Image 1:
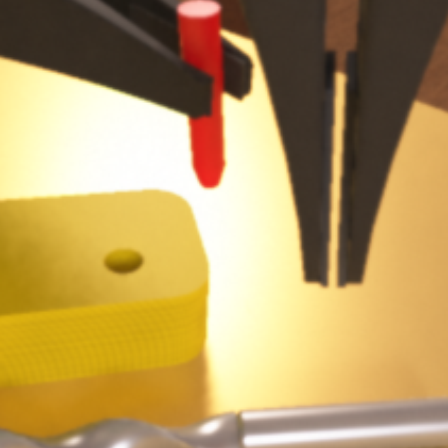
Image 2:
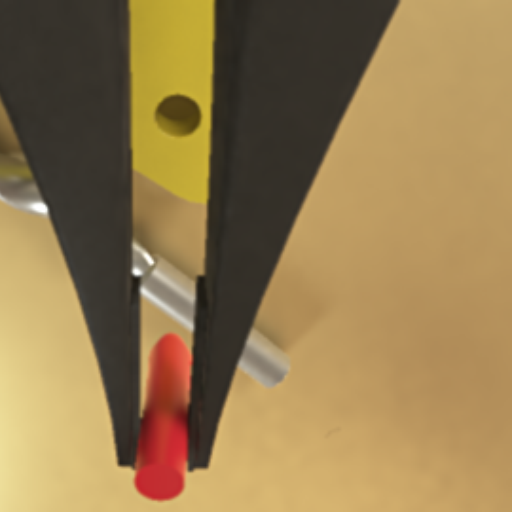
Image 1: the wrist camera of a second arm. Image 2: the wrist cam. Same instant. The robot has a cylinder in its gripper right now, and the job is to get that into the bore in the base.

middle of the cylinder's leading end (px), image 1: (209, 183)
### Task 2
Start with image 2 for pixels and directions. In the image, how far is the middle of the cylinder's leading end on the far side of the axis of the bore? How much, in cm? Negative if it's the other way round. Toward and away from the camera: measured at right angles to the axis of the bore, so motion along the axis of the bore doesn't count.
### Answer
2.99
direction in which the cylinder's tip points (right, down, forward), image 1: [0.01, 0.78, 0.62]
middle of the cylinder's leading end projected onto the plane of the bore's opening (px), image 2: (169, 240)
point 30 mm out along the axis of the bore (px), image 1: (119, 160)
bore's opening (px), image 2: (178, 116)
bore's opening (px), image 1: (123, 260)
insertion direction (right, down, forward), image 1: [-0.08, 0.77, 0.63]
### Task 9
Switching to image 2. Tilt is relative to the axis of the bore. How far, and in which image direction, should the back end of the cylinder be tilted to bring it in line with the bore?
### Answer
2° to the right
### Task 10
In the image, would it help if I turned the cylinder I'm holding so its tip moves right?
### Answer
No
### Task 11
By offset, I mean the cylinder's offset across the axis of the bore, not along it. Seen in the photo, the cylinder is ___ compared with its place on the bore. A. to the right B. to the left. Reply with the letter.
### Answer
B
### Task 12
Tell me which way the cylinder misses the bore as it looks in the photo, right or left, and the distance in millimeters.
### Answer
Left, 3.0 millimeters
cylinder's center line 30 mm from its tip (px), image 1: (201, 44)
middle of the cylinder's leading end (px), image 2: (170, 343)
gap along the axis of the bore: 3.95 cm
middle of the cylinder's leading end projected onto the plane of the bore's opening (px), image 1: (203, 323)
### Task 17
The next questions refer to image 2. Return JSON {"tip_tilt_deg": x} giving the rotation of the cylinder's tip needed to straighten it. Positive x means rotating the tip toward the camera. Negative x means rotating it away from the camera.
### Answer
{"tip_tilt_deg": 5}
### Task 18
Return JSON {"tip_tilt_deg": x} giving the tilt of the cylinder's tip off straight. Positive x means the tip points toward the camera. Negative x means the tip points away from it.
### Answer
{"tip_tilt_deg": -5}
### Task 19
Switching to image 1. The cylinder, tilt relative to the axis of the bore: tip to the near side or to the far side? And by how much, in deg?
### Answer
near side, 1°
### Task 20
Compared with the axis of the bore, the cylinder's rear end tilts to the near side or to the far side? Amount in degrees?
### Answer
far side, 1°
